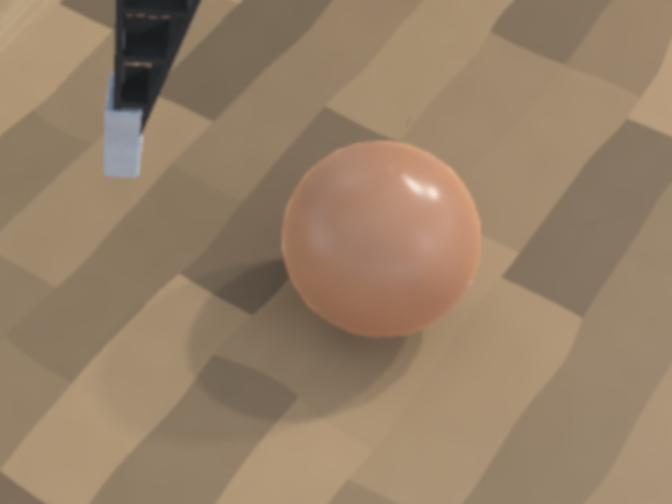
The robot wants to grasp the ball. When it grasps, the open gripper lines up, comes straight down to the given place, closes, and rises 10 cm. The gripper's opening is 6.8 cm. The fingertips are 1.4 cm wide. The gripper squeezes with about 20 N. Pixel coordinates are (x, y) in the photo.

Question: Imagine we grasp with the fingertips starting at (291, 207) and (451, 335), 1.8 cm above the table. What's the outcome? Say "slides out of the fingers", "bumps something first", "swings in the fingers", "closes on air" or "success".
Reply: success
